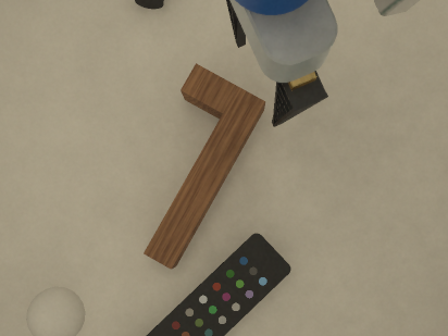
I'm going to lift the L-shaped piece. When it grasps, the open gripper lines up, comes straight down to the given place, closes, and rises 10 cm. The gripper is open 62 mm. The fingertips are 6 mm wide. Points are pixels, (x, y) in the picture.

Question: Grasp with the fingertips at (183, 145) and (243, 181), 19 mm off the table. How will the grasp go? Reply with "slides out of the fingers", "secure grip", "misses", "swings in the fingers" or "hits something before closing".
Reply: secure grip
